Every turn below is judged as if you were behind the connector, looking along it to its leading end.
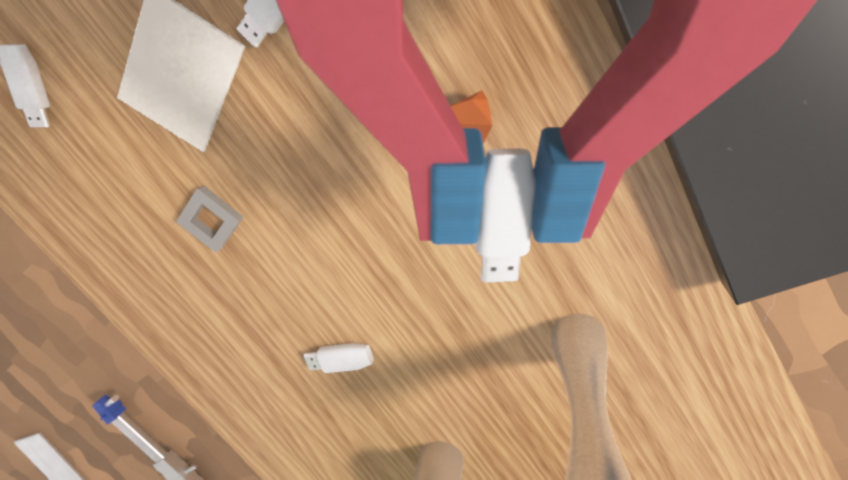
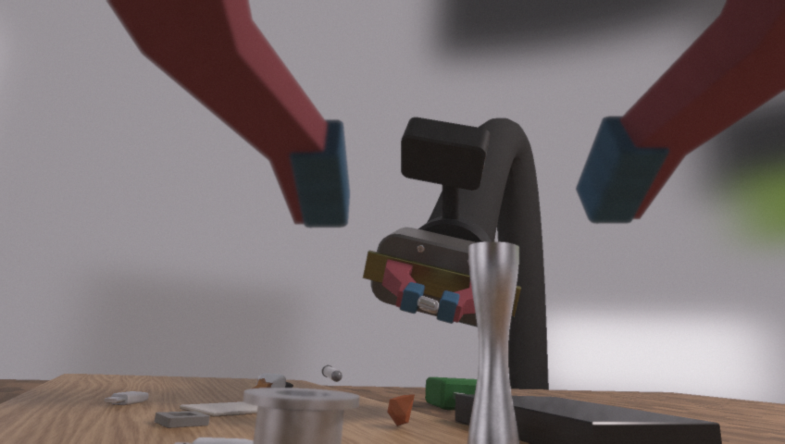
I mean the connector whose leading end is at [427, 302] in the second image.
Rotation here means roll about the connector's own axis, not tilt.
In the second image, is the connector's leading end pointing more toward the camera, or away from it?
Toward
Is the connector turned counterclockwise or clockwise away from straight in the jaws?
Counterclockwise
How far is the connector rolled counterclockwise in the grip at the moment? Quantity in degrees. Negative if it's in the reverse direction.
5
